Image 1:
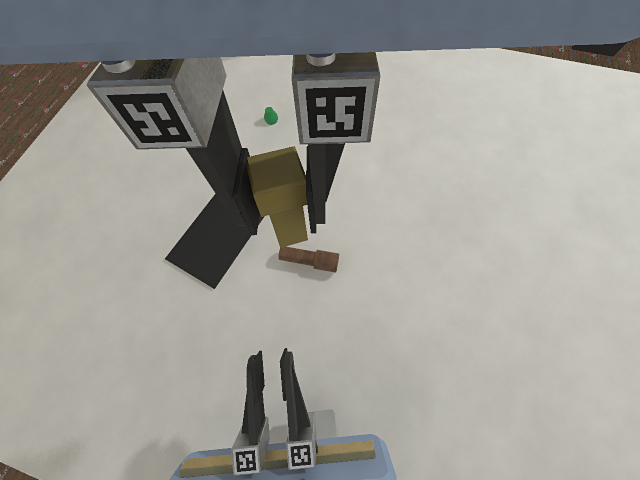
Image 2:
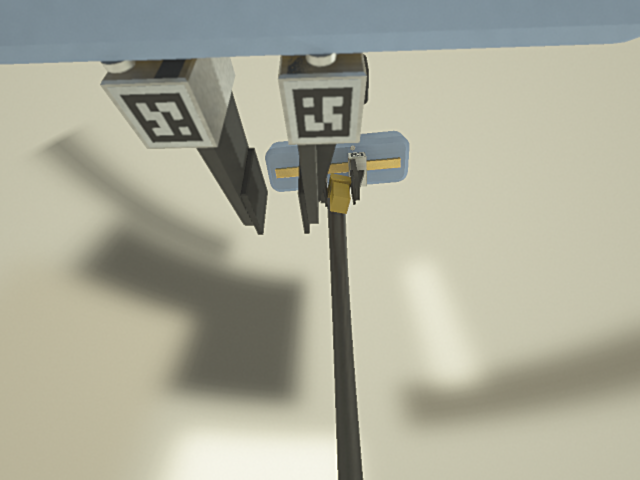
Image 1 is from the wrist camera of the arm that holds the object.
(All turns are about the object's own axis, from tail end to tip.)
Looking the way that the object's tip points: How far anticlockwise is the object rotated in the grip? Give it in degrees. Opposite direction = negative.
16
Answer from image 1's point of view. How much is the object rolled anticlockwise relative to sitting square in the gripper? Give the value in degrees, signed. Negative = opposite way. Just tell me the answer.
16
